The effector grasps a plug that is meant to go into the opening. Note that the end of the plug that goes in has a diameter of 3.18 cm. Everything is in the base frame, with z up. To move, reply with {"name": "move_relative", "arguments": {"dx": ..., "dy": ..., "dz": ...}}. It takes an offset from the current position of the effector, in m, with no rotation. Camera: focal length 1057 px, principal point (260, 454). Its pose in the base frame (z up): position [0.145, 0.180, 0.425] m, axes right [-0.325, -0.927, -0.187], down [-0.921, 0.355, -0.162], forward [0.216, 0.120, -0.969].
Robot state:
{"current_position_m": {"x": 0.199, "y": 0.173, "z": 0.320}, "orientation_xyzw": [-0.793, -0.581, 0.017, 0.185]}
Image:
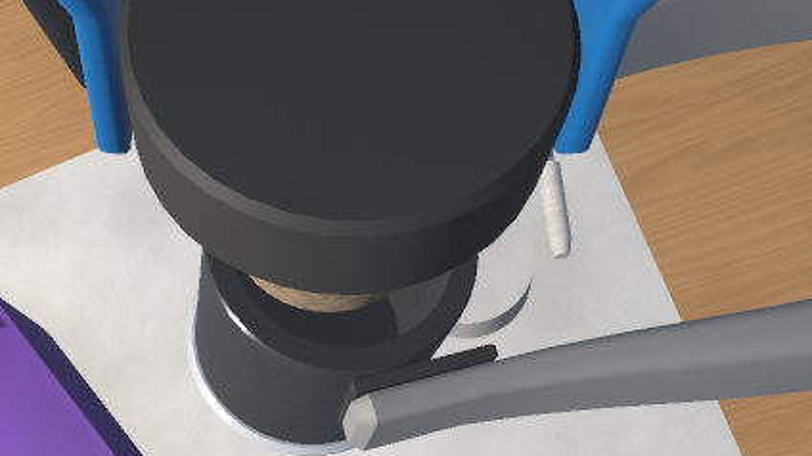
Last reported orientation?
[-0.793, -0.581, 0.017, 0.185]
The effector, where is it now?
{"x": 0.199, "y": 0.173, "z": 0.320}
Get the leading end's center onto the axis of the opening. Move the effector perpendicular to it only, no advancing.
{"name": "move_relative", "arguments": {"dx": 0.003, "dy": -0.006, "dz": -0.002}}
